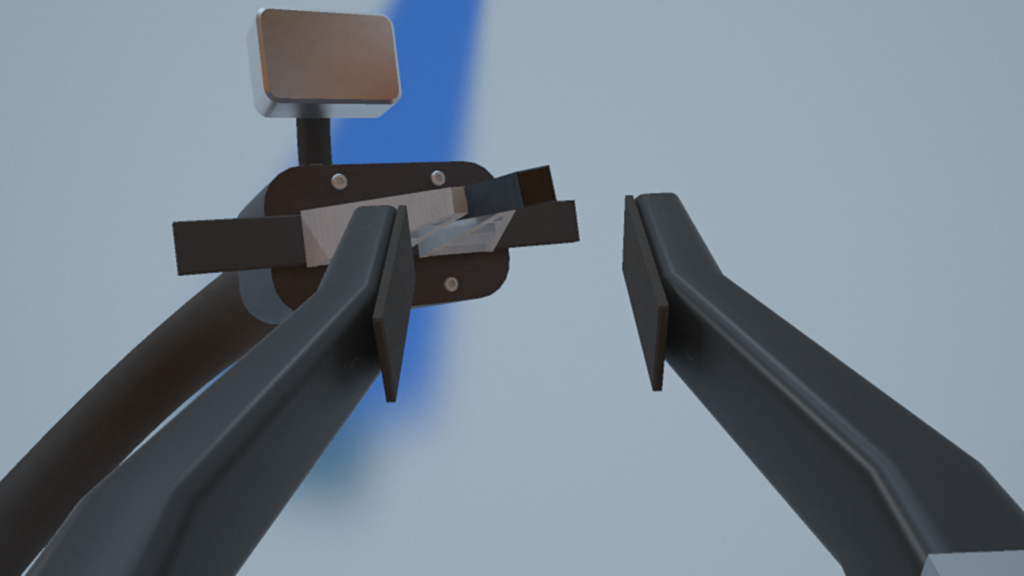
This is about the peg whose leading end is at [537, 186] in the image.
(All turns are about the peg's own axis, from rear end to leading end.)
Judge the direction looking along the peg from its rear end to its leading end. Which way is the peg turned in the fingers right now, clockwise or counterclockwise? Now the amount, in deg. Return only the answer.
clockwise, 8.3 degrees

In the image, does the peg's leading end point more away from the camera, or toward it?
toward

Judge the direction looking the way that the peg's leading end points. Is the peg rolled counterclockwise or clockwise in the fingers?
clockwise

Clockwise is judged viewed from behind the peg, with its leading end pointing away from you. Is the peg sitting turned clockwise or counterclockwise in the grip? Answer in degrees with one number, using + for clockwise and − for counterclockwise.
8.3

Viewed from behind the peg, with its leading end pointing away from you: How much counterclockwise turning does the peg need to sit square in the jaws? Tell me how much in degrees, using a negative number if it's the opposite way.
8.3
